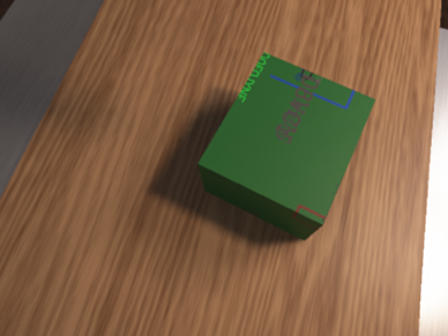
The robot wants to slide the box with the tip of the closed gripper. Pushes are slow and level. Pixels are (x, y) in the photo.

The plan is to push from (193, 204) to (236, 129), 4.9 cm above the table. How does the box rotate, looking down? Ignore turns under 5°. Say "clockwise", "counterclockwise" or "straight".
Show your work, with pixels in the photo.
In the photo, it goes mostly up.
The center of mass is at (284, 147). Projected to the push's height, it's at (288, 138).
The push's line passes left of the center of mass.
Pushing up, left of the center of mass, turns it clockwise.
Answer: clockwise
